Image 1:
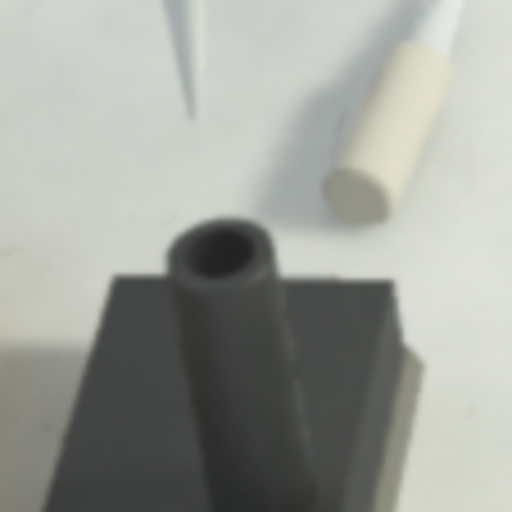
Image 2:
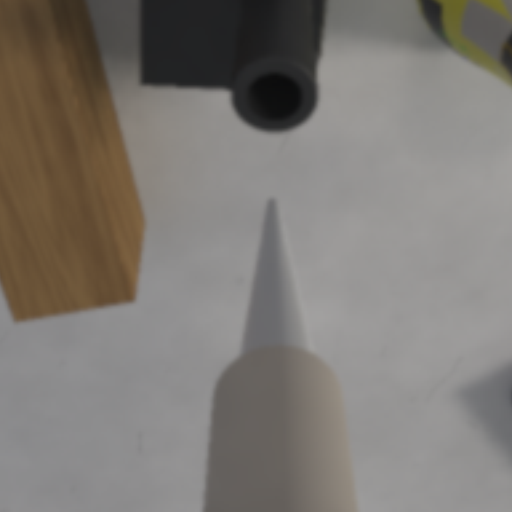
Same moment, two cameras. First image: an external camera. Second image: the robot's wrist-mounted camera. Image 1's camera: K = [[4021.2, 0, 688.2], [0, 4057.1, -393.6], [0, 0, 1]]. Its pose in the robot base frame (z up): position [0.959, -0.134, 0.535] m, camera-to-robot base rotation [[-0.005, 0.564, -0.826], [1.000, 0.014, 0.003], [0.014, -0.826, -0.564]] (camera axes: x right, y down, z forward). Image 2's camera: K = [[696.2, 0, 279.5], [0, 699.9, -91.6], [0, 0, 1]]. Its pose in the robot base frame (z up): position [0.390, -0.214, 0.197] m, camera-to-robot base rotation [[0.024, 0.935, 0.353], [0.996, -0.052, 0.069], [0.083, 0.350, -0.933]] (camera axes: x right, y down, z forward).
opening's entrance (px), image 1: (219, 253)
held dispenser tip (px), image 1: (195, 116)
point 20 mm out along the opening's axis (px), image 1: (202, 160)
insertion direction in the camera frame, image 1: [0.07, 0.83, 0.56]
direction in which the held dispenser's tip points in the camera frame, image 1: [0.04, 0.92, 0.40]
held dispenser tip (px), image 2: (273, 203)
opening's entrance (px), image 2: (274, 97)
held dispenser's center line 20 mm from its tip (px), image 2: (275, 289)
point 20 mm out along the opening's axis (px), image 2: (273, 165)
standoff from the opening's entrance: 29 mm
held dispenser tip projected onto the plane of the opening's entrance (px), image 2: (274, 97)
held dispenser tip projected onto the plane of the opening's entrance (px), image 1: (219, 253)
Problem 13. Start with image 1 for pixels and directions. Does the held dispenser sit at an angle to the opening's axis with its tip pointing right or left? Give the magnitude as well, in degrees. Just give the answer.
4.0° left
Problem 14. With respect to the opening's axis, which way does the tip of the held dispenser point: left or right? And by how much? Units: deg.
4.0° left
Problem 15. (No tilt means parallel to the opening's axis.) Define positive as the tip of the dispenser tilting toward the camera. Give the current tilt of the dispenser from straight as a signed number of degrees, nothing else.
9.8
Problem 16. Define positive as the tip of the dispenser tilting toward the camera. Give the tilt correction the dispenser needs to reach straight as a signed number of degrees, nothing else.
-9.8
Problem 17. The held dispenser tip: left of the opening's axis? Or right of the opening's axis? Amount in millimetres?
0 mm
